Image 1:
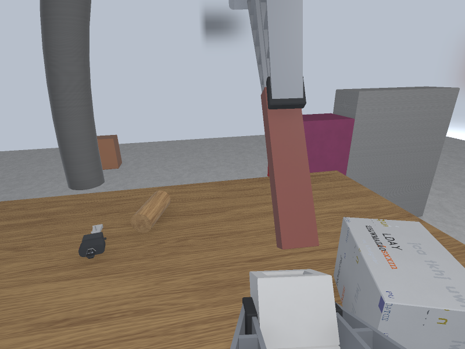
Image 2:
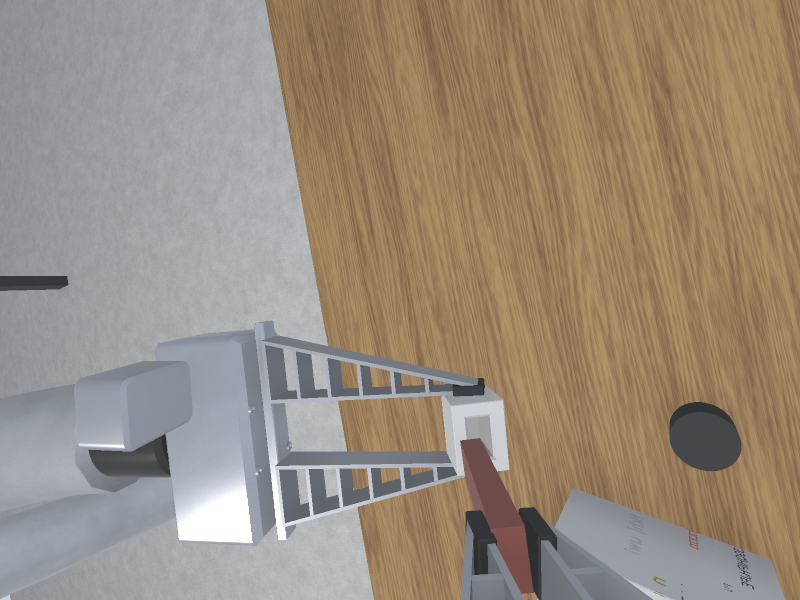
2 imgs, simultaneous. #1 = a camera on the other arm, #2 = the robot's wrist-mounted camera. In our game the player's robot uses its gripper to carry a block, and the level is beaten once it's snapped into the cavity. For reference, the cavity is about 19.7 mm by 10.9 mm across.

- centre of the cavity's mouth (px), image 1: (286, 273)
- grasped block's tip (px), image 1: (297, 246)
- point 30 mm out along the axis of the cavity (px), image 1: (282, 211)
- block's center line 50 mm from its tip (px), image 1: (285, 145)
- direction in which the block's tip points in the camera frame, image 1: [0.08, 0.99, -0.14]
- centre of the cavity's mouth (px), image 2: (480, 438)
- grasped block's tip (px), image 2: (472, 459)
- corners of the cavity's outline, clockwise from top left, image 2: (467, 418), (490, 416), (494, 457), (471, 460)
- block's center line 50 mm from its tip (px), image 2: (492, 510)
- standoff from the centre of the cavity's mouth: 13 mm
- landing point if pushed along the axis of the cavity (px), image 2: (466, 448)
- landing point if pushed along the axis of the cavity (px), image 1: (300, 274)
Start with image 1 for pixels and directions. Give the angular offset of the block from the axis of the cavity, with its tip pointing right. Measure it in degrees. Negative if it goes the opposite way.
+2
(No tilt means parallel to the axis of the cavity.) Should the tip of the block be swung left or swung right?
It should be swung left.
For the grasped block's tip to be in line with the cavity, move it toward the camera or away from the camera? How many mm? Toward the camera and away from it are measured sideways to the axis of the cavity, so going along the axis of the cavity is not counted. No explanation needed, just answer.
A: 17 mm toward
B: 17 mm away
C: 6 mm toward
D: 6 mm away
D
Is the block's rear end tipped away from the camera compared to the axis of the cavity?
no
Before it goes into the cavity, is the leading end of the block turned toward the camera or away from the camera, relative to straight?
away
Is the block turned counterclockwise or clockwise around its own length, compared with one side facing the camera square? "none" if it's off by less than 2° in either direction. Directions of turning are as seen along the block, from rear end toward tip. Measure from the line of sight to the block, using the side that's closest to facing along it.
counterclockwise
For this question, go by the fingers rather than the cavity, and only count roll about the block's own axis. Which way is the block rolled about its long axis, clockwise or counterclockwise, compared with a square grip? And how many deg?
counterclockwise, 6°
